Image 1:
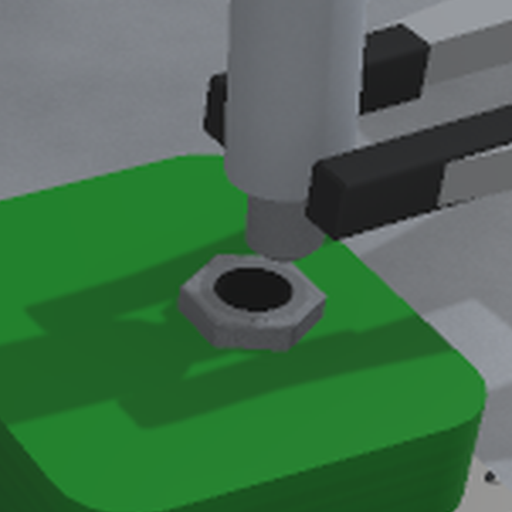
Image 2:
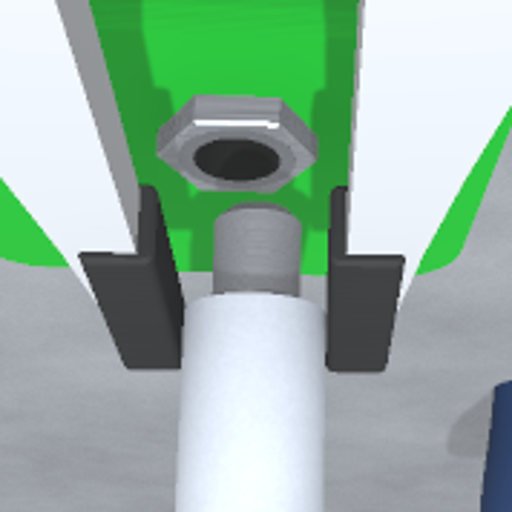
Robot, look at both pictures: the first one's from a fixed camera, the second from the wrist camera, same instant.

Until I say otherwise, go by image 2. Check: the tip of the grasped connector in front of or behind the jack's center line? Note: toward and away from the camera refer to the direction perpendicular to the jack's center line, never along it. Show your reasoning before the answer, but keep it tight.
Image 2: tip at [258, 212], jack at [237, 160]
Image 1: tip at [284, 246], jack at [253, 289]
Let g be the gap along the axis, d the offset away from image 2's camera, and s the offset to the right in image 2
s ≈ 3.1 mm
In image 2 it looks 6.7 mm out along the axis: 0.87 g + 0.49 d - 0.01 s = 6.7
In image 1 it looks 3.5 mm across the axis (right is positive): -0.82 d + 0.57 s = 3.5
Solving: g = 8.9 mm, d = -2.1 mm
Answer: in front

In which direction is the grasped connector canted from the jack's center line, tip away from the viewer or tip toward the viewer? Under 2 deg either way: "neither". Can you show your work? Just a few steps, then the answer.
Tip at [258, 212]
30 mm back along its center line: [251, 435]
If it were straight, that would be at [252, 430]
The difference has a component of 6.9 px away from the viewer
At about 2.3 px/mm, that's 6.9 / 2.3 = 3.0 mm
Its rear end leans asin(3.0 / 30) = 6° that way, so its tip points toward the viewer
Answer: toward

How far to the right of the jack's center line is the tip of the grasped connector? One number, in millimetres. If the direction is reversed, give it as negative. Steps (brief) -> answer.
Tip at [258, 212], jack at [237, 160]
Gap along the axis ≈ 8.9 mm
Pushed straight in, it lands at [260, 153]
Its miss has a component of 23.0 px to the right
Scale that way ≈ 7.45 px/mm
Offset = 23.0 / 7.45 = 3.1 mm
Answer: 3.1

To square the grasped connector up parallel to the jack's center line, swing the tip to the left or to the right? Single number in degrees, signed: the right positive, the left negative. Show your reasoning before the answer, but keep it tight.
Tip at [258, 212]
30 mm back along its center line: [251, 435]
If it were straight, that would be at [252, 430]
The difference has a component of 0.7 px to the left
At about 8.05 px/mm, that's 0.7 / 8.05 = 0.1 mm
Its rear end leans asin(0.1 / 30) = 0° that way
Answer: 0
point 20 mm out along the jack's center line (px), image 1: [271, 172]
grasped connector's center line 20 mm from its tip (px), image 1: [291, 128]
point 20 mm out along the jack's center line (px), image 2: [232, 295]
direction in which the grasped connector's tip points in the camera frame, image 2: [0.02, -0.97, 0.24]
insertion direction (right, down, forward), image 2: [0.01, -0.94, 0.34]
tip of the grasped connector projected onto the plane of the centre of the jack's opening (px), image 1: [276, 296]

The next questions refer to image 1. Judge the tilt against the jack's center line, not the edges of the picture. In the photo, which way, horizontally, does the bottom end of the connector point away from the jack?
Right
